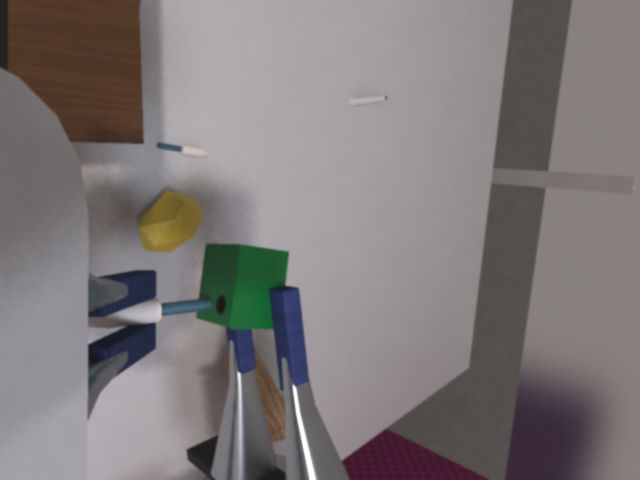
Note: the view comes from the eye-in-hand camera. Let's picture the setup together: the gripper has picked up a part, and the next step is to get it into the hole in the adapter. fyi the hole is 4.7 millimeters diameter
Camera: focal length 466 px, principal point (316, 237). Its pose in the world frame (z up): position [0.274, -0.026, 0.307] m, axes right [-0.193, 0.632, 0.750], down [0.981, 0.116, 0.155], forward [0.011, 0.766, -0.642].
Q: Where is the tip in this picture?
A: (210, 303)
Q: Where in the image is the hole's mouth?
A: (220, 304)
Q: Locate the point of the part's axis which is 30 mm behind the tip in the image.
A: (116, 314)
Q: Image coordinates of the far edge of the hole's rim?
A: (217, 304)
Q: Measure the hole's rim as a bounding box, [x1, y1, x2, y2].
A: [217, 297, 224, 312]
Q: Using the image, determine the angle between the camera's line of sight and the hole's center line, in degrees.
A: 60 deg
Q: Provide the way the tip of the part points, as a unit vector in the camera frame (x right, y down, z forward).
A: [0.78, -0.02, 0.63]
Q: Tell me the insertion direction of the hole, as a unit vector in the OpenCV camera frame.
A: [0.75, 0.14, 0.64]
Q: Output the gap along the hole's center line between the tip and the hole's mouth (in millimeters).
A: 1.7 mm
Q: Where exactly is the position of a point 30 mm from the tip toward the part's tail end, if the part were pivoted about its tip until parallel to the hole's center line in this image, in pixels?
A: (118, 298)
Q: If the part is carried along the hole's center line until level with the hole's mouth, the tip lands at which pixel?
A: (215, 304)
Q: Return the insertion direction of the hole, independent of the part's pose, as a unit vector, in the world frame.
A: [0.00, 0.99, 0.17]
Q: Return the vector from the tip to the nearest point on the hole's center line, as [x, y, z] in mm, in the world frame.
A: [-0.6, -0.6, 3.7]
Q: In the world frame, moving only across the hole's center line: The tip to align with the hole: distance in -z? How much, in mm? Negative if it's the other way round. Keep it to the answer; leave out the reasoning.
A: -3.7
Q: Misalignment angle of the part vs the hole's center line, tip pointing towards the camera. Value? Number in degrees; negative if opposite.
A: 3
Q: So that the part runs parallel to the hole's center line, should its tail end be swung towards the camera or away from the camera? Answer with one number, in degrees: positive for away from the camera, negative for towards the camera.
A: -3
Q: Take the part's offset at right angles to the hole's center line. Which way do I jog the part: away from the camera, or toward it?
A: toward
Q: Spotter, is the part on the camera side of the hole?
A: No
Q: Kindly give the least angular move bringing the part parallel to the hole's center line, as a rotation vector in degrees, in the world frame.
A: [-1, 2, -9]
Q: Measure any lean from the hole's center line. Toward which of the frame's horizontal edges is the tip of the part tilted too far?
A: Toward the top edge
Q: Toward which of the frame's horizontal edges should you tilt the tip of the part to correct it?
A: Toward the bottom edge
